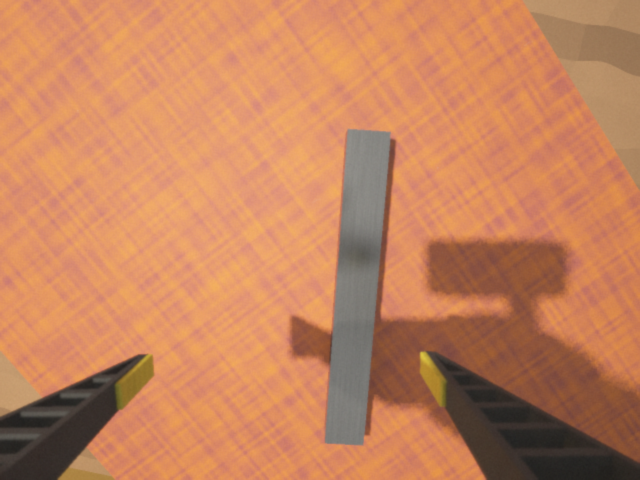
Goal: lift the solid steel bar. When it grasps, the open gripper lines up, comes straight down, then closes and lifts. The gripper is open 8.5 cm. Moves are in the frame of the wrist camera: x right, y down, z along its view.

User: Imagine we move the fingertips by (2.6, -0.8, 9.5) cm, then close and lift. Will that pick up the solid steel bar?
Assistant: Yes

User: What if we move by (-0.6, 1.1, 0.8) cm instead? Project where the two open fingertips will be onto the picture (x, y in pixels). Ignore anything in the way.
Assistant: (146, 389) and (394, 386)

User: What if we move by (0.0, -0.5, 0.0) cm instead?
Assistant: (154, 350) and (420, 348)

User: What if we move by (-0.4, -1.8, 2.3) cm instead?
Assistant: (174, 296) and (392, 294)

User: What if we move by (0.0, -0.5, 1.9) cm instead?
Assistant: (179, 331) and (405, 329)
